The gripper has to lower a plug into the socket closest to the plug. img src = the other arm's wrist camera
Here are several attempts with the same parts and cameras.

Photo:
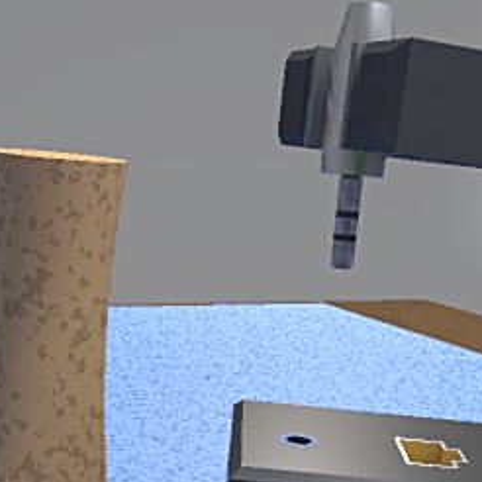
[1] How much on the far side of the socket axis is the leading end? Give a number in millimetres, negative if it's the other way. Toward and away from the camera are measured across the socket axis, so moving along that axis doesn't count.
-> 2.2
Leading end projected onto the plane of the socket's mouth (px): [319, 439]
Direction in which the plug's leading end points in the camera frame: [-0.08, 0.97, 0.23]

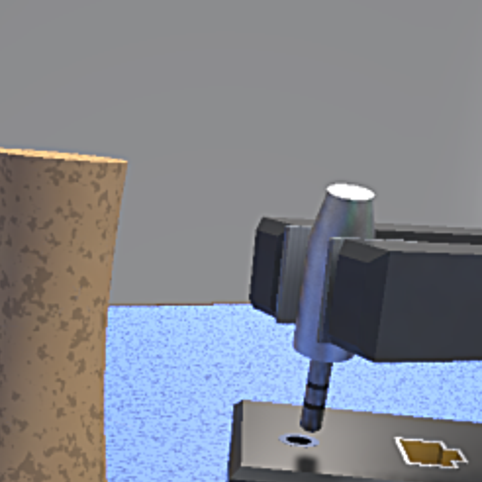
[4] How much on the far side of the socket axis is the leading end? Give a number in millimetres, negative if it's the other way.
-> -2.5
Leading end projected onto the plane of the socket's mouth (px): [307, 446]
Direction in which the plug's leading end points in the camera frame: [-0.10, 0.87, 0.49]

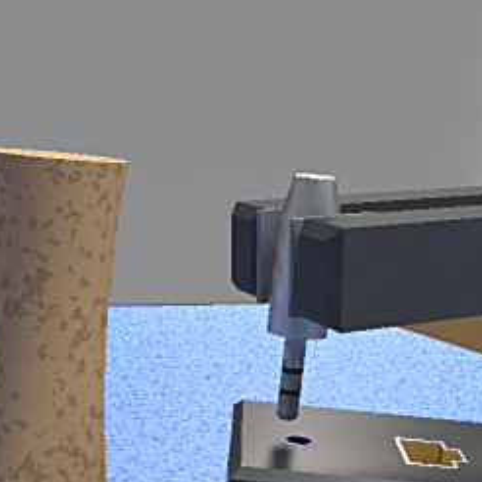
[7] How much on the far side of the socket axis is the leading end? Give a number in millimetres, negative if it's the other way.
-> 0.7
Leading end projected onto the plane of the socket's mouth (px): [284, 437]
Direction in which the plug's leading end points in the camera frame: [-0.09, 0.95, 0.29]

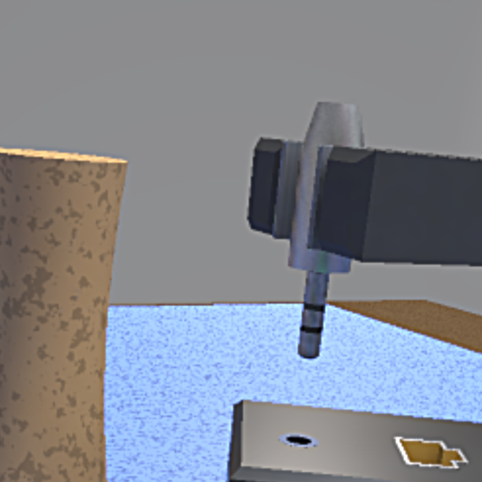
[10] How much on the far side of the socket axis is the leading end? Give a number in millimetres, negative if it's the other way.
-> -0.1
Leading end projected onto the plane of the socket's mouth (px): [297, 440]
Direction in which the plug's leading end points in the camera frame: [-0.09, 0.95, 0.29]

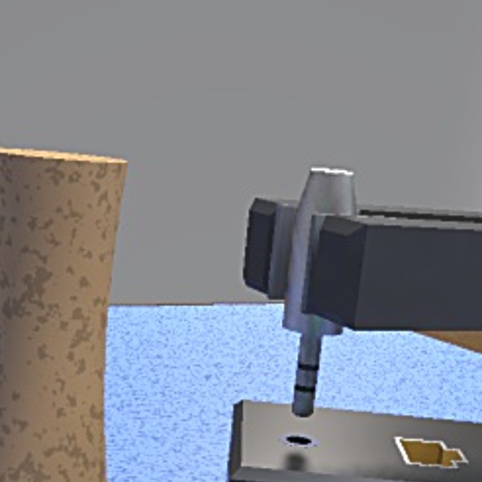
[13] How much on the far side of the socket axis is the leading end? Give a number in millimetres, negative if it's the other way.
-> 0.0
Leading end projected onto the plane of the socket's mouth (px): [298, 440]
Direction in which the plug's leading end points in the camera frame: [-0.09, 0.95, 0.29]

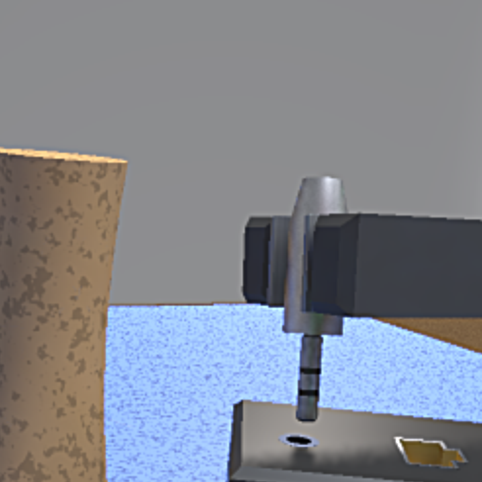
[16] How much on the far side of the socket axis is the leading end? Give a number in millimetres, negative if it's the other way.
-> 0.6
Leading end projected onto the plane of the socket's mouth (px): [304, 440]
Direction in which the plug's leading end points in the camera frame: [-0.06, 0.99, 0.12]

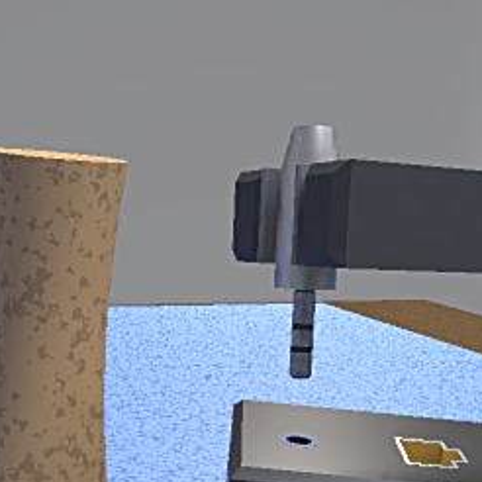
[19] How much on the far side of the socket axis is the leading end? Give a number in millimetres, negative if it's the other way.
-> -0.8
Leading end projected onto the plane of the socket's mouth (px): [292, 441]
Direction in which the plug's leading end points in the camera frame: [-0.04, 0.98, 0.17]

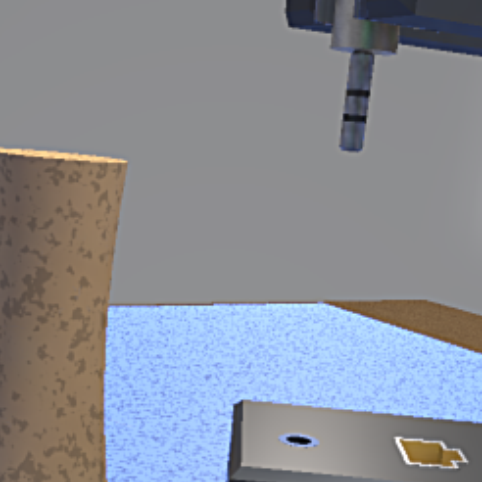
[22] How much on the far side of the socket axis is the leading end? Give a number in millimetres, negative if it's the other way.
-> 1.4
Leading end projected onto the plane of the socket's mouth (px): [313, 439]
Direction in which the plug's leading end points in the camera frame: [-0.09, 0.95, 0.29]
